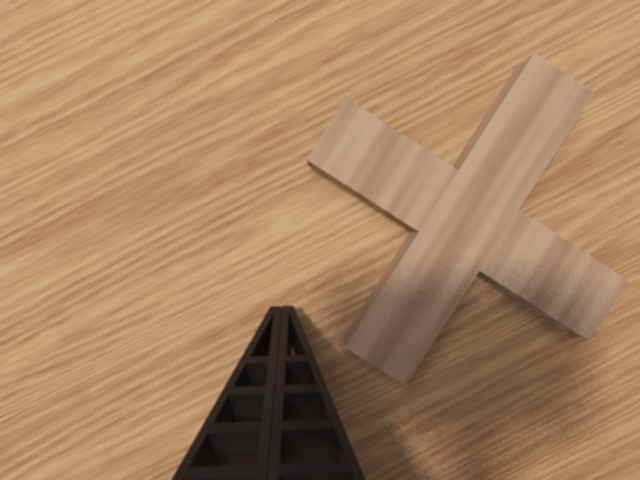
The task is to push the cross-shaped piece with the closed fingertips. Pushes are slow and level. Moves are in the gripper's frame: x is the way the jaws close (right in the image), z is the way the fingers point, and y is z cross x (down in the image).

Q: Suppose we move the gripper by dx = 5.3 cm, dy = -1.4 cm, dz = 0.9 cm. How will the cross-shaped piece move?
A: It slides, and turns counterclockwise by about 30° (seen from above).
